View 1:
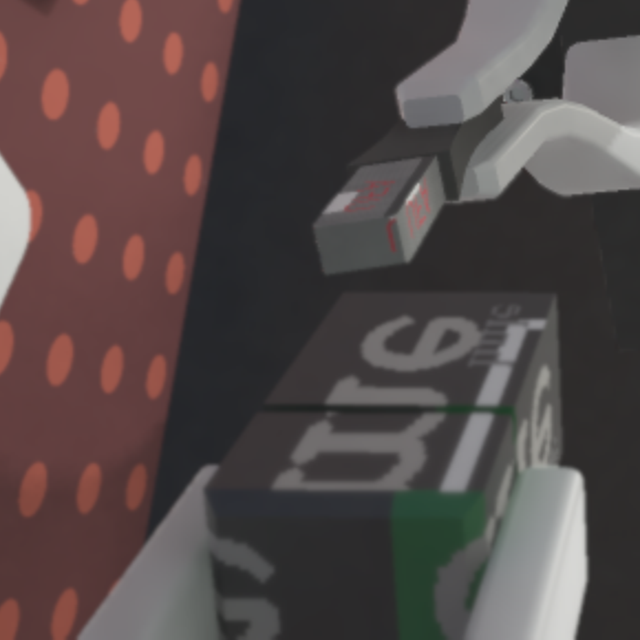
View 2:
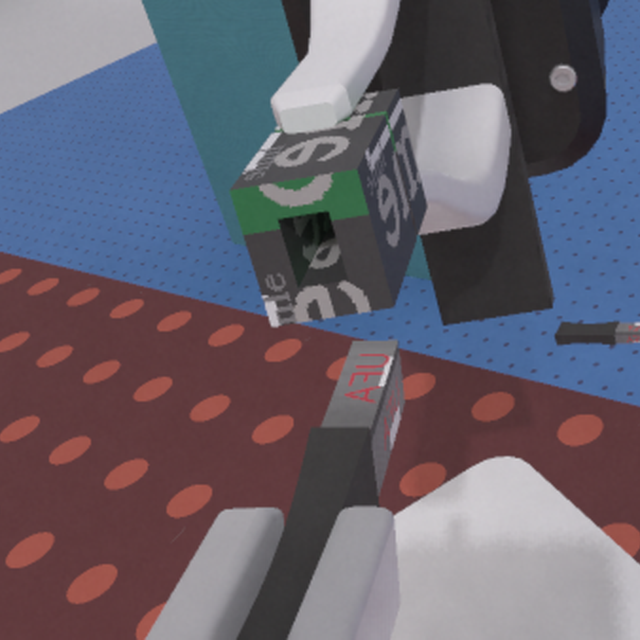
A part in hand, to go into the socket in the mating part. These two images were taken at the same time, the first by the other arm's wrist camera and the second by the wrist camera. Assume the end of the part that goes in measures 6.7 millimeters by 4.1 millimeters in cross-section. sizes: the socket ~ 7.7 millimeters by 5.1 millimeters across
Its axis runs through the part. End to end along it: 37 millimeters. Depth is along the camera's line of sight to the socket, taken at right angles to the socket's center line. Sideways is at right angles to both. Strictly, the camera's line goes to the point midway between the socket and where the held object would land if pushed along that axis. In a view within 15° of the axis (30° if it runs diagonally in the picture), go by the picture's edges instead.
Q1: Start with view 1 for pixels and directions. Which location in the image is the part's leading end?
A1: (360, 245)
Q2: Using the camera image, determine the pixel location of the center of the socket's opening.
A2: (454, 372)
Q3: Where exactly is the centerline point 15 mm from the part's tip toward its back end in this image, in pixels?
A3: (406, 177)
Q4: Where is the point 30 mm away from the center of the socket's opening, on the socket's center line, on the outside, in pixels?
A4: (531, 209)
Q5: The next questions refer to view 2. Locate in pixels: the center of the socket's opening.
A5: (313, 250)
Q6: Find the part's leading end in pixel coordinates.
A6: (379, 369)
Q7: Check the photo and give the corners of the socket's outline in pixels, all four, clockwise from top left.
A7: (277, 219), (328, 210), (348, 280), (298, 288)
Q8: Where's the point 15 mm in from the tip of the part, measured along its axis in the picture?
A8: (342, 485)
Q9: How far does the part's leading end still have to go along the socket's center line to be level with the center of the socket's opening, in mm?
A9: 8.4 mm
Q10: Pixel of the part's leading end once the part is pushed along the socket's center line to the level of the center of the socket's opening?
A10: (395, 321)
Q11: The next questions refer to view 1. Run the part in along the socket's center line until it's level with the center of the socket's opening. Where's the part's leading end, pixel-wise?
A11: (323, 294)
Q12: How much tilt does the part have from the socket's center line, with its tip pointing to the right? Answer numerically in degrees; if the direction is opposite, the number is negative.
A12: 1
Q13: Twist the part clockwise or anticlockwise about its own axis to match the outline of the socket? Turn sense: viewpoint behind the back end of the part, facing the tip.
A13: anticlockwise
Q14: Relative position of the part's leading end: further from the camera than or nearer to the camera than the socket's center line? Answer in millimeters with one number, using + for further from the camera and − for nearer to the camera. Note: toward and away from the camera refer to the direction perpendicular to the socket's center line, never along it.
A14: -0.4
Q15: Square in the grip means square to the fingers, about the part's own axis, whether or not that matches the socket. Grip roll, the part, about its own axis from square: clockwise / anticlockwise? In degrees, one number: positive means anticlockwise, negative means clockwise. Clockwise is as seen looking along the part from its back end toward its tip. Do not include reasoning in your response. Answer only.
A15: 0
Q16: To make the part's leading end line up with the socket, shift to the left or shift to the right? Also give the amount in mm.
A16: 10.9 mm right
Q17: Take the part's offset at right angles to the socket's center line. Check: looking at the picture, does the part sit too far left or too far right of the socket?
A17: Too far left
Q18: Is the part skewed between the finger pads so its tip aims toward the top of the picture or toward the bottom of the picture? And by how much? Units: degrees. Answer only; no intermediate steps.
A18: 0°
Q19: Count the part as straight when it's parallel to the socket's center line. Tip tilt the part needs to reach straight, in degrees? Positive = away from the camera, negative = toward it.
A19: +2°
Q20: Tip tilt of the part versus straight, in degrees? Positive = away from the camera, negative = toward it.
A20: -2°
